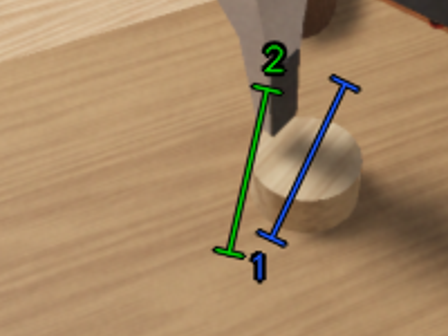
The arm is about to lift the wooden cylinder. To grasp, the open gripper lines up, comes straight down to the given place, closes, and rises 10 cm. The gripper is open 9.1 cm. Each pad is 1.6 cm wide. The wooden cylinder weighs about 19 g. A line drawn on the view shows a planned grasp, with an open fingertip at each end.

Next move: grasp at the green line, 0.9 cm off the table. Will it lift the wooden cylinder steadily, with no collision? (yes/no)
no
